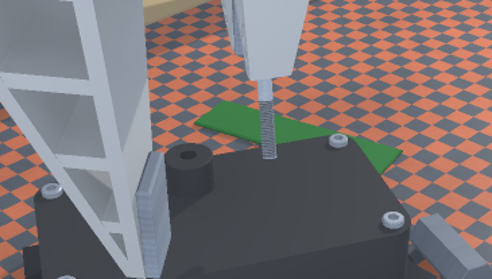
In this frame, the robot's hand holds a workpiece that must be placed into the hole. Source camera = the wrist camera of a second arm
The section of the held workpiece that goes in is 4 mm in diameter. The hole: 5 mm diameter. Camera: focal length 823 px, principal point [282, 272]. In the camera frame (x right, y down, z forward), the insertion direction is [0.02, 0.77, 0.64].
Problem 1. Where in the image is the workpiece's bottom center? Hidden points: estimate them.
[269, 157]
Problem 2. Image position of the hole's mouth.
[188, 155]
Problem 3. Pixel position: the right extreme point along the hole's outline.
[196, 154]
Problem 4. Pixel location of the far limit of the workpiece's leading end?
[269, 156]
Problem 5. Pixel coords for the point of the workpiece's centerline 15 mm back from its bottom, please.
[265, 101]
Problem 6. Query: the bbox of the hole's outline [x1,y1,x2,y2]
[179, 150, 196, 159]
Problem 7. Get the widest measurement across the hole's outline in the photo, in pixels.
17 px
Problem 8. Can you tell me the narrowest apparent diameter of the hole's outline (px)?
9 px
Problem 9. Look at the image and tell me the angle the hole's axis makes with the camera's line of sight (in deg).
59°
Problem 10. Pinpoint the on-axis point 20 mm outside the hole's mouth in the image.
[181, 91]
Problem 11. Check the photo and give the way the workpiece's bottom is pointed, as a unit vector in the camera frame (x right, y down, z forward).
[0.06, 0.94, 0.32]
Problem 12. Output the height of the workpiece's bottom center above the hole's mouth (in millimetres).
7.1 mm
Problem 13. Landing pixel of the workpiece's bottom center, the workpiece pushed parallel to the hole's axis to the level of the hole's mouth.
[270, 180]
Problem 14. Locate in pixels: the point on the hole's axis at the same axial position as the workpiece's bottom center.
[185, 133]
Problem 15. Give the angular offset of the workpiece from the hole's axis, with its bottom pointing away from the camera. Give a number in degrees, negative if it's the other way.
-21
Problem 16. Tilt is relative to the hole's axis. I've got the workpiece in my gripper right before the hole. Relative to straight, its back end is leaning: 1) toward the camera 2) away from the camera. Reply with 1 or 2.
2
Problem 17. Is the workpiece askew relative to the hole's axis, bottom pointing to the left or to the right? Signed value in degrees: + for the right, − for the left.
+1
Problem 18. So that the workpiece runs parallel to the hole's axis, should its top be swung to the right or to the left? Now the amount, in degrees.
right, 1°
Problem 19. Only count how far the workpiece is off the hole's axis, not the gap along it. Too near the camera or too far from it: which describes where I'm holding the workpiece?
Too near the camera.
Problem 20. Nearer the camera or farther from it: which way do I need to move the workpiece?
Farther from it.
